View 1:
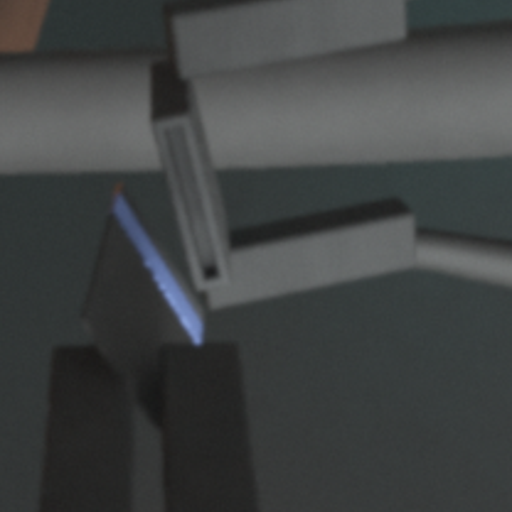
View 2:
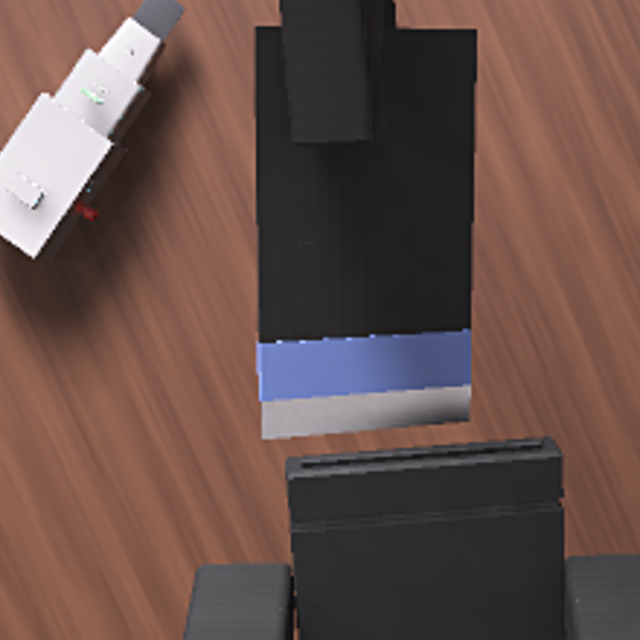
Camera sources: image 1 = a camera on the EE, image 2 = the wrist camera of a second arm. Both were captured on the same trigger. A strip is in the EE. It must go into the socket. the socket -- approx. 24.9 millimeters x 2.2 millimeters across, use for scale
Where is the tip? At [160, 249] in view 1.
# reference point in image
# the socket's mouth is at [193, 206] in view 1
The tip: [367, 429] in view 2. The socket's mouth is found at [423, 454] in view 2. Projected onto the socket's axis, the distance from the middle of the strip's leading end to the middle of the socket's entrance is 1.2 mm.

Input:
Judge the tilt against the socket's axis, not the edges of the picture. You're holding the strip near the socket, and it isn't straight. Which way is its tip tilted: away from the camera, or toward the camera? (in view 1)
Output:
away
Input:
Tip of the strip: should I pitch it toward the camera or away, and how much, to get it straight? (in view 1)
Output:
Toward, 3°
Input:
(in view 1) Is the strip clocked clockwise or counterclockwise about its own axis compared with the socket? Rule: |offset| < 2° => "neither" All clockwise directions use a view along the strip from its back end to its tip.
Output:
Counterclockwise
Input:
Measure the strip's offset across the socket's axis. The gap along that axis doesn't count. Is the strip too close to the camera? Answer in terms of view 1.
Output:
No.
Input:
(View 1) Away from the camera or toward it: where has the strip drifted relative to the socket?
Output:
Away from it
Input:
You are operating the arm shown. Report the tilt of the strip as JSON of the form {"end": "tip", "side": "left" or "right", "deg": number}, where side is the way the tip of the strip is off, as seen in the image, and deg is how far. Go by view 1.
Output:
{"end": "tip", "side": "right", "deg": 5}
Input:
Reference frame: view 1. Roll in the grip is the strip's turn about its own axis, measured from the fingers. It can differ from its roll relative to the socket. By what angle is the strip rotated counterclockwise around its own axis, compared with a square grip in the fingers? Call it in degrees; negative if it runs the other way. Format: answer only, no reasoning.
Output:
29
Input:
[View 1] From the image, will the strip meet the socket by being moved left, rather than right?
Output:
No
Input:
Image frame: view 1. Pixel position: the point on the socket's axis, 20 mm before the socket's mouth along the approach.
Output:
[197, 273]
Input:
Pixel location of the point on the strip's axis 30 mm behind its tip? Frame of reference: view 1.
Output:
[142, 350]
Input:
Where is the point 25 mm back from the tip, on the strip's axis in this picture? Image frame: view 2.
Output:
[368, 191]
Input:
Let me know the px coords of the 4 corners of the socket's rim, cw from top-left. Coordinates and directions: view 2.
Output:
[302, 460], [539, 441], [543, 448], [303, 467]
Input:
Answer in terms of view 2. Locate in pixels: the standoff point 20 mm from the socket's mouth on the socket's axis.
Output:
[414, 264]
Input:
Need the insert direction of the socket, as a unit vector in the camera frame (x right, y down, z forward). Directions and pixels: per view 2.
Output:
[0.04, 0.94, 0.35]
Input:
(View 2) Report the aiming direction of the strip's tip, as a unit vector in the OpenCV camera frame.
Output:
[-0.02, 0.96, 0.27]
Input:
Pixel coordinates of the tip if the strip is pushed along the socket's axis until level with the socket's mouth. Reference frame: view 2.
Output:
[367, 439]
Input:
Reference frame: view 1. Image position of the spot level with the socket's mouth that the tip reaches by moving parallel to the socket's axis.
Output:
[160, 246]
